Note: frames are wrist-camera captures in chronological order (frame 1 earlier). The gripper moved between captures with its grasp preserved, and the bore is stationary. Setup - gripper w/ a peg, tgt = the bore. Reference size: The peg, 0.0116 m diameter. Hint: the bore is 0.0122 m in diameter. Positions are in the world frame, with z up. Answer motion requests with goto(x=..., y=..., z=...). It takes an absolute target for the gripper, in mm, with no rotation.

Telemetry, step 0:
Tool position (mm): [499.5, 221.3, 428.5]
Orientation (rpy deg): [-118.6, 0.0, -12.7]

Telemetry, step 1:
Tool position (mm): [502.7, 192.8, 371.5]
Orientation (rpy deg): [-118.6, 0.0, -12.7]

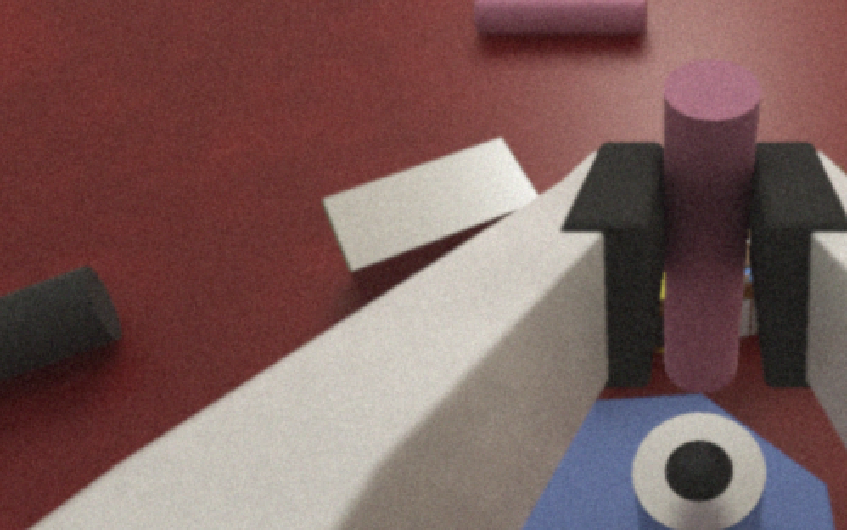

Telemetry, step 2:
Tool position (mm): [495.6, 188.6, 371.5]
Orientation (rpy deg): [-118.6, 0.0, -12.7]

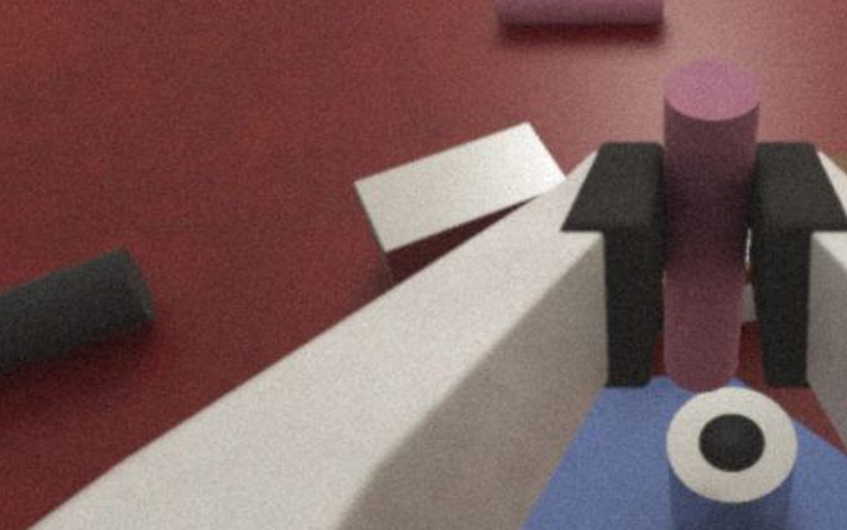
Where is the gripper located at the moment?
[495.6, 188.6, 371.5]

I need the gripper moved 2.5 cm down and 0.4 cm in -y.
goto(x=495.6, y=184.6, z=346.5)
